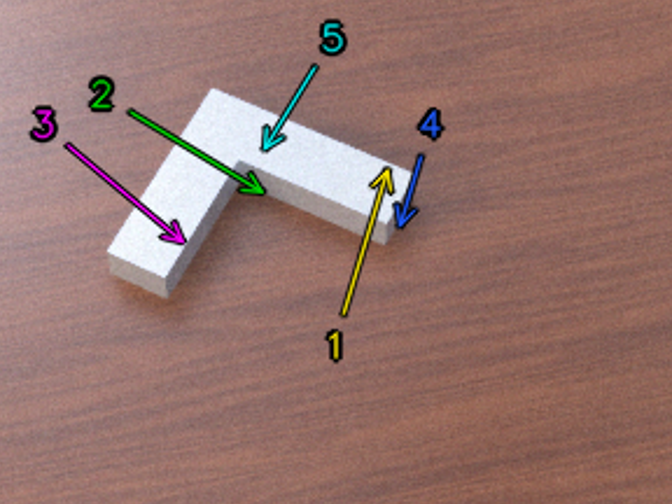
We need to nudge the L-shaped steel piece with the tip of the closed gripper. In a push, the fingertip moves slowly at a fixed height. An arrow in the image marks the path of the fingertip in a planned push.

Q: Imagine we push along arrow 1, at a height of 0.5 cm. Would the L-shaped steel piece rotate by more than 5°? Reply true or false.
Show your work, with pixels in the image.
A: The push goes from (343, 314) to (387, 170).
In the image, it goes mostly up.
The center of mass is at (249, 185). Projected to the push's height, it's at (249, 190).
The push's line passes right of the center of mass.
Pushing up, right of the center of mass, turns it counterclockwise.
Answer: true
